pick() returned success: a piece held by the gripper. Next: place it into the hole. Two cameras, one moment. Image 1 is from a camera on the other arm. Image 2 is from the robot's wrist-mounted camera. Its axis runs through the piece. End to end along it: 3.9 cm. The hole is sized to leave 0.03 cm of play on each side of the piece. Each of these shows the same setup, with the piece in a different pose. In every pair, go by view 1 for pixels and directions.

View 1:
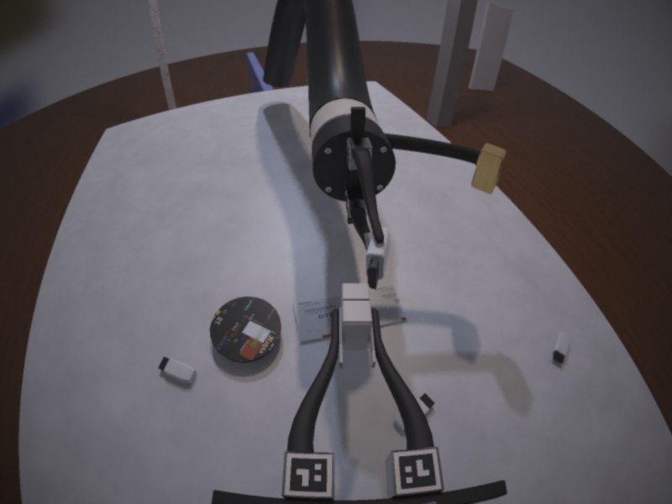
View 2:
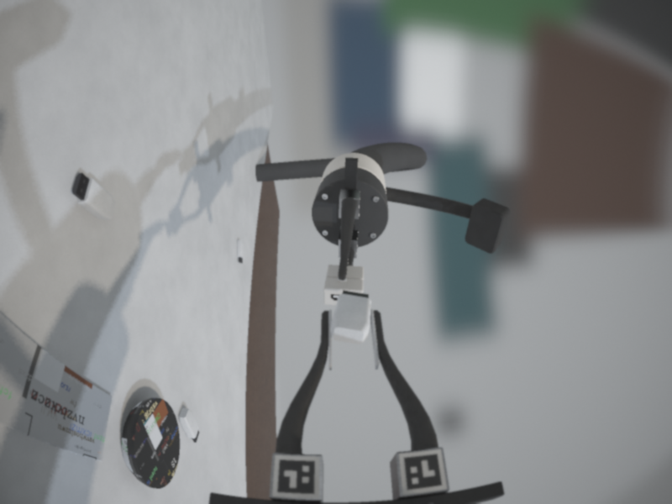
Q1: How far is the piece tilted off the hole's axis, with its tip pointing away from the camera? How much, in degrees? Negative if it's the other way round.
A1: -5

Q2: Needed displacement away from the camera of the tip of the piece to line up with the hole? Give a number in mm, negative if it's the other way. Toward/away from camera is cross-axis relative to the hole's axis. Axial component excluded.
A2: 5.8

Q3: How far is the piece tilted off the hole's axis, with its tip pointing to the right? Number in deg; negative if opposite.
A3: -14

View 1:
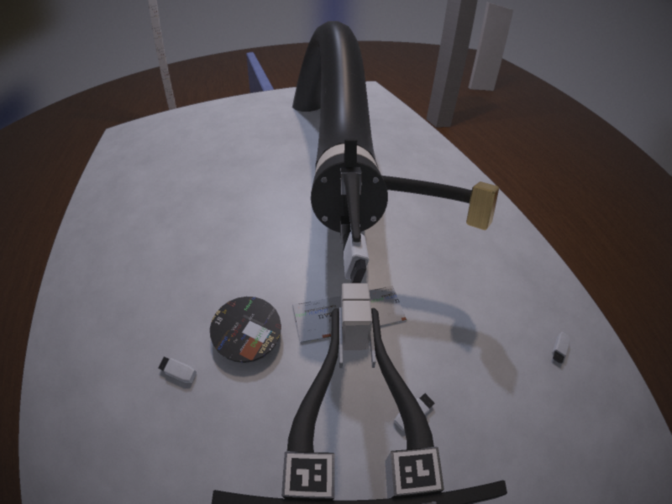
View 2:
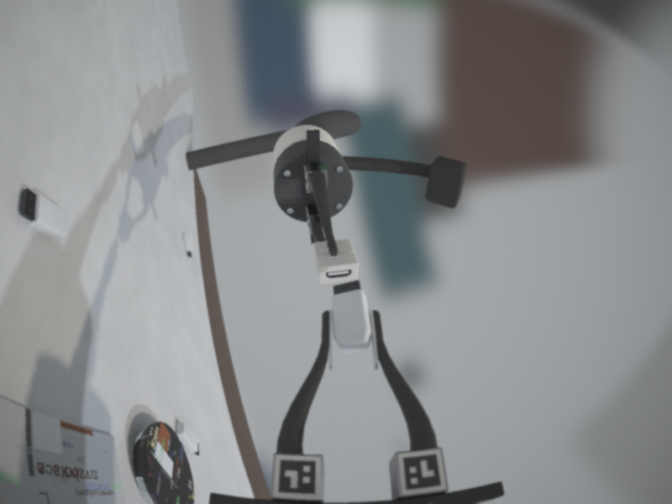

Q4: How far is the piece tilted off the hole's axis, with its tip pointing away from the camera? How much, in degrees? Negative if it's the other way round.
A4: -7

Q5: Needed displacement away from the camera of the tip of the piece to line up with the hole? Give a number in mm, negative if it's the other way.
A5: 1.9

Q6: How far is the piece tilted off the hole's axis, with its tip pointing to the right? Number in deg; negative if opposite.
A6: 2

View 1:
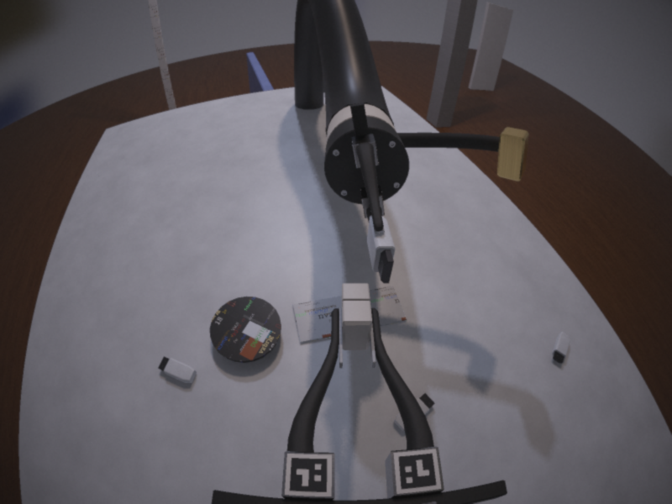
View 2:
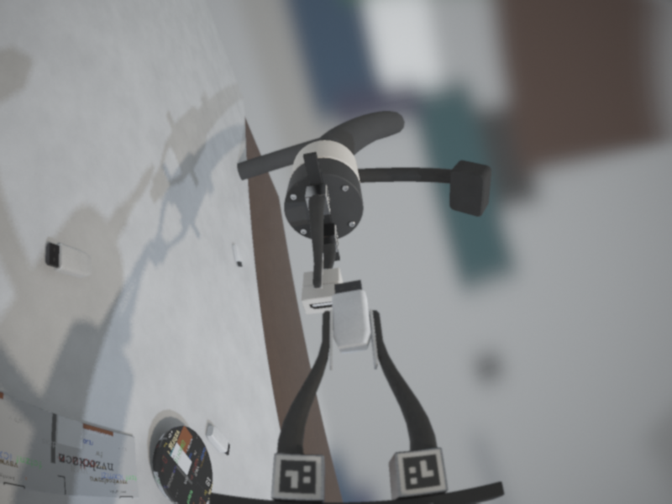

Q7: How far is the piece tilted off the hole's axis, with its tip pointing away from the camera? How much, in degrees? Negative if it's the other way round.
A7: 1

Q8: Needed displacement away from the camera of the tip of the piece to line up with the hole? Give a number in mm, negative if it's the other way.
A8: 14.5

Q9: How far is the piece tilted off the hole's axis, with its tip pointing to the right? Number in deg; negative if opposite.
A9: 3

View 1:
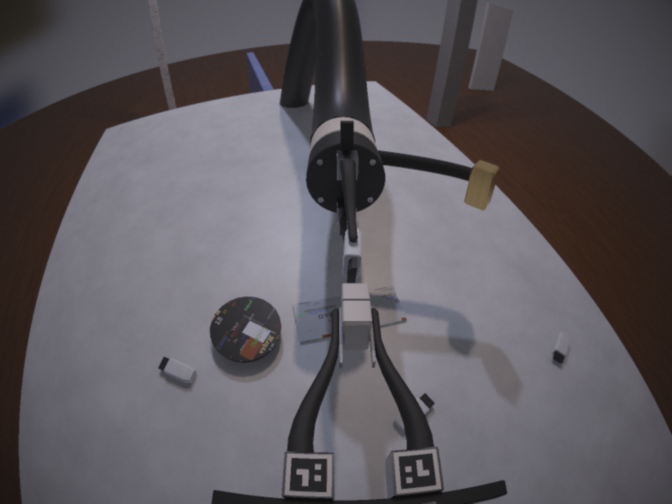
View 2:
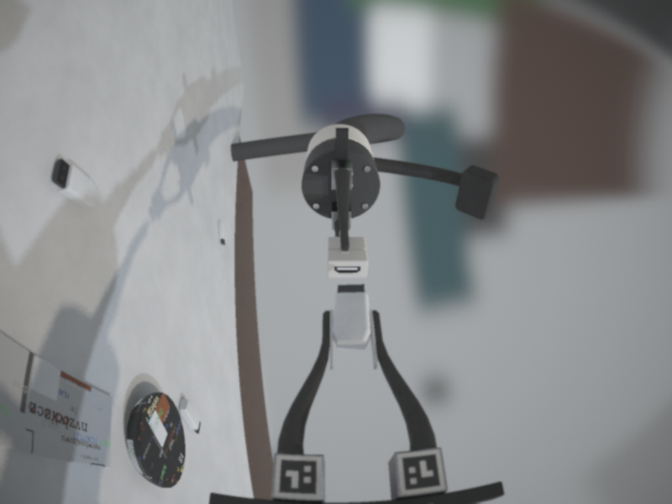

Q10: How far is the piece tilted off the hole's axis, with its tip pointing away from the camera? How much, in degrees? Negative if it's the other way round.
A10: -2

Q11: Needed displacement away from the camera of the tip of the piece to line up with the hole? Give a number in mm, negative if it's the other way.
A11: 1.5

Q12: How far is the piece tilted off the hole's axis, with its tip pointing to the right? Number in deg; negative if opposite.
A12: -3

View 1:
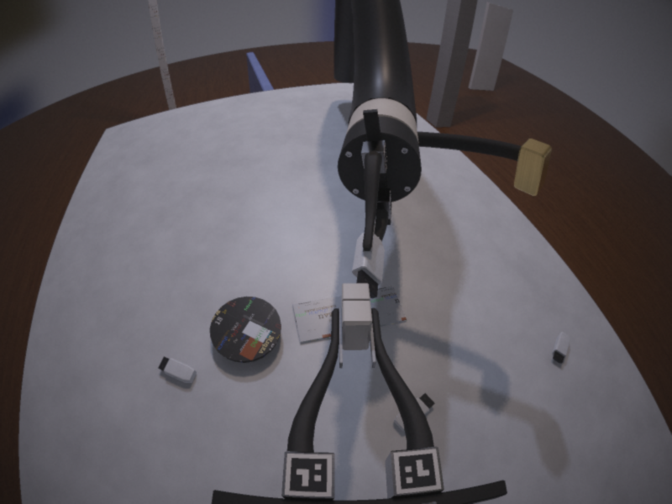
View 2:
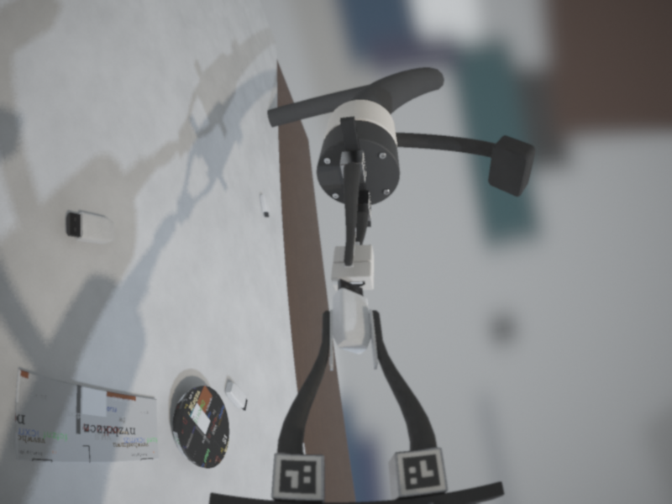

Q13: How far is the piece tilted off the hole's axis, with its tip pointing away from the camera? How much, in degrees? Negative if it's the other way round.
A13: 7

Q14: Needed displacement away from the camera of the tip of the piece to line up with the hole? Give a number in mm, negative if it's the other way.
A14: -1.0

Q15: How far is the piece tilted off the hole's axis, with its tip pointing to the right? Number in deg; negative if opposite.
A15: -10

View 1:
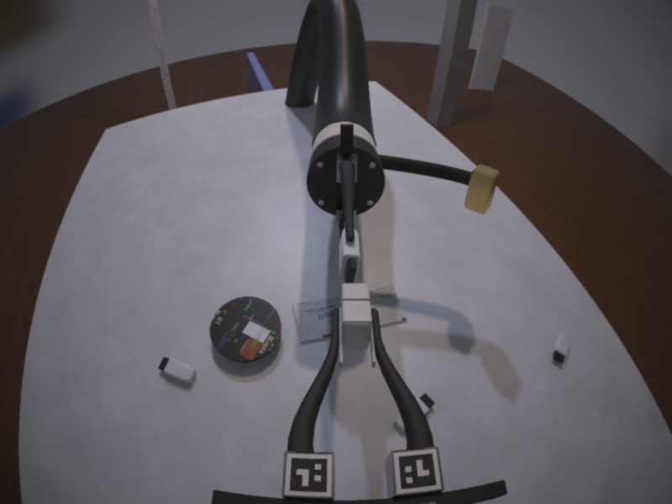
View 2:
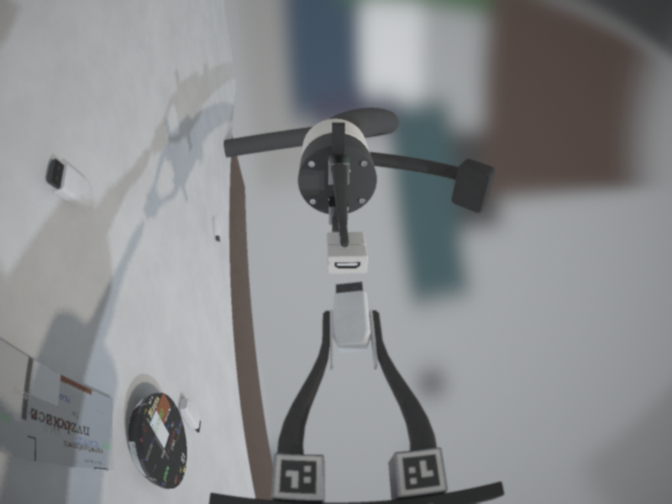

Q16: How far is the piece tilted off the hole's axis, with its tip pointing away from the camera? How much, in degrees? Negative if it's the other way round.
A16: -2

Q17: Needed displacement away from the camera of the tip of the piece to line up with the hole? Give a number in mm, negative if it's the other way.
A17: 0.3

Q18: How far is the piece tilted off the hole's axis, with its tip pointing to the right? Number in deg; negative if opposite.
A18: 0
